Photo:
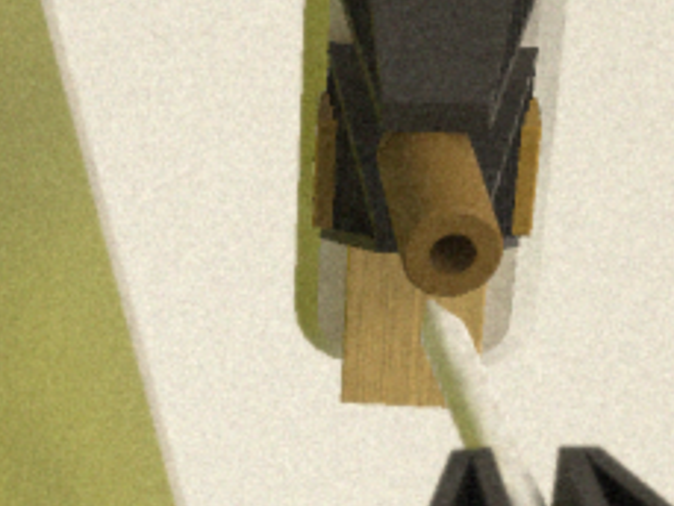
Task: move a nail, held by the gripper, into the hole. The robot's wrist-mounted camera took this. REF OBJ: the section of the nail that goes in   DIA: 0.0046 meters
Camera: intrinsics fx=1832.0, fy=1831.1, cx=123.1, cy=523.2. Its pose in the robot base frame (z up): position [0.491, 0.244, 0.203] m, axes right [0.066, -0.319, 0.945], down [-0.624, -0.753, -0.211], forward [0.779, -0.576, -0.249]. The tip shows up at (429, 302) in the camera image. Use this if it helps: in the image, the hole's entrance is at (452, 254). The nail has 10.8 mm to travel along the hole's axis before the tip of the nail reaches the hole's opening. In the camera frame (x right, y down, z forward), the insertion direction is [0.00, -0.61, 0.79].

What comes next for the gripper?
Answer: Swing the nail's tail end 4.5° left, pivoting on its tip. Shift the nail 3.6 mm right and 1.7 mm away from the camera. Then push it straight in.
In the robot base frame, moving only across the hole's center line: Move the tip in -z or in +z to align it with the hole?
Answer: +z
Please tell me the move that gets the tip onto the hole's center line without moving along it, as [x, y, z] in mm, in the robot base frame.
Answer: [0.2, -1.7, 3.6]
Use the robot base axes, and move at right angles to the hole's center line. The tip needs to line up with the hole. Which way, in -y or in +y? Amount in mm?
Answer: -y, 1.7 mm
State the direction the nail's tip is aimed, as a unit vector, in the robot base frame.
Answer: [0.99, -0.02, -0.15]
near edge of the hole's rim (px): (447, 234)
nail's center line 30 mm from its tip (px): (498, 462)
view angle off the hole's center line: 30.6°
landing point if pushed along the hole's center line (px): (416, 250)
